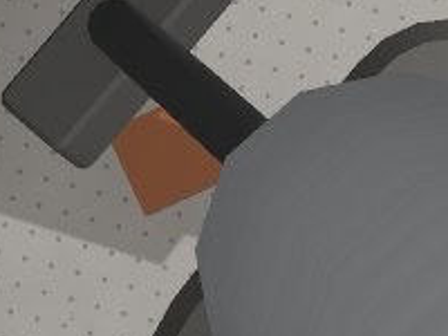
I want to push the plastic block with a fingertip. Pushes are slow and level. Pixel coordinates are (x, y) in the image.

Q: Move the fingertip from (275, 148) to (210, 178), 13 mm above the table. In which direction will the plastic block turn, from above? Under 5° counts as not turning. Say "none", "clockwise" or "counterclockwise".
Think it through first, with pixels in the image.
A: In the image, it goes mostly left.
The center of mass is at (169, 155).
The push's line passes below the center of mass.
Pushing left, below the center of mass, turns it clockwise.
Answer: clockwise
